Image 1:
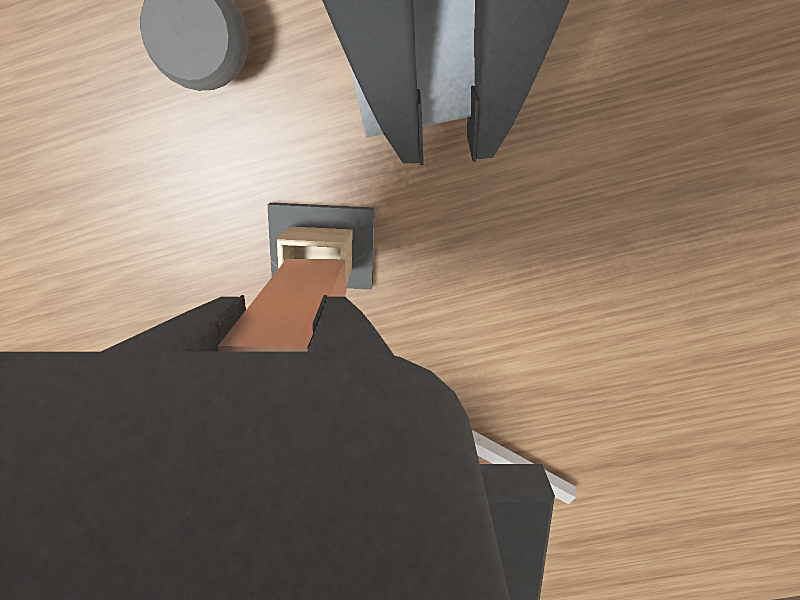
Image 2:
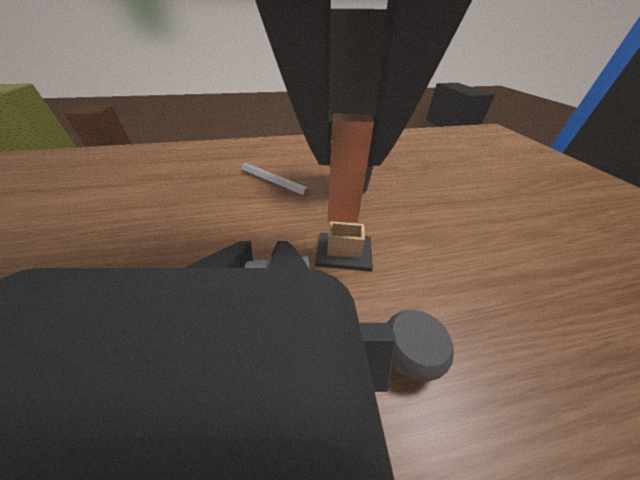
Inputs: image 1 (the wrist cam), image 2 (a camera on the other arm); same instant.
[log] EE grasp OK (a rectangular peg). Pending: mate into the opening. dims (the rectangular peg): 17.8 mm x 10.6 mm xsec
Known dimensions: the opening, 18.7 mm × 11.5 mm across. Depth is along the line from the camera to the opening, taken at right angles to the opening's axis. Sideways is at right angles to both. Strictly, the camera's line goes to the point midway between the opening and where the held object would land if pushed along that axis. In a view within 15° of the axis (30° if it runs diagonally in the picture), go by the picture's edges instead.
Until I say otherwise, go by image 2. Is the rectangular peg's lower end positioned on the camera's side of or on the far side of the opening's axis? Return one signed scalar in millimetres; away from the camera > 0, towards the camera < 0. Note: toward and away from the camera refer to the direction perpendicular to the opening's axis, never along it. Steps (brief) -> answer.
Image 2: tip at (342, 216), opening at (346, 229)
Image 1: tip at (316, 275), opening at (311, 263)
Let g be the gap along the axis, d the offset away from image 2's camera, and s the offset to the right in image 2
s ≈ -3.6 mm
In image 2 it looks 7.7 mm out along the axis: 0.76 g + 0.65 d + 0.01 s = 7.7
In image 1 it looks 2.3 mm out along the axis: 0.38 g + 0.81 d + 0.44 s = 2.3
Solving: g = 10.2 mm, d = 0.0 mm
=> 0.0
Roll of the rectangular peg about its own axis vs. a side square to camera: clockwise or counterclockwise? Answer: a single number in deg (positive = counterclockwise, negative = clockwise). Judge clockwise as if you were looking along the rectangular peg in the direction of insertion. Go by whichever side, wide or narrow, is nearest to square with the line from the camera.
4
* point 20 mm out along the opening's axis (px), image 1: (298, 286)
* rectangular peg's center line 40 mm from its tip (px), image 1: (284, 335)
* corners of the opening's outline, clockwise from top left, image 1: (282, 245), (340, 248), (340, 281), (283, 278)
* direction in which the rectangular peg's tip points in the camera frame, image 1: [0.03, -0.38, 0.93]
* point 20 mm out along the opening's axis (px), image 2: (350, 203)
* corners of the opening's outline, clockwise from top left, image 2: (332, 223), (361, 225), (361, 237), (331, 234)
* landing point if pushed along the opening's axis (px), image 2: (341, 229)
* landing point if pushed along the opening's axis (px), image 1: (322, 264)
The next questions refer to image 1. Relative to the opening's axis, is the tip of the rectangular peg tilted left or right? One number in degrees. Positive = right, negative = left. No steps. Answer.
0
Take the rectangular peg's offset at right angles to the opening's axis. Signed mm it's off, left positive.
-3.2 mm
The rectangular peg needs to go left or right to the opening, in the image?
Left
